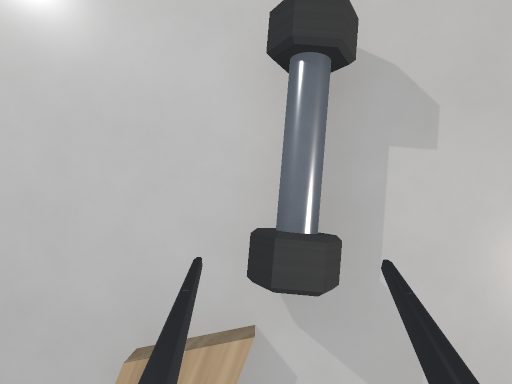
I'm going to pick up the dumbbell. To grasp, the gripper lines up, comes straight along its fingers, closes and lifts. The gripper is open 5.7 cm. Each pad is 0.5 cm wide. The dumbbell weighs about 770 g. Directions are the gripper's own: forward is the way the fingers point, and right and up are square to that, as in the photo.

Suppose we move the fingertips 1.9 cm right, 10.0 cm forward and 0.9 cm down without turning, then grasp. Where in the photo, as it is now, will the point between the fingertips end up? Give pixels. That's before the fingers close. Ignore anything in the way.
[311, 167]

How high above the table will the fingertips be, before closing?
2.0 cm

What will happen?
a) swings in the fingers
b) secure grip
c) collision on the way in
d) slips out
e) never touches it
b
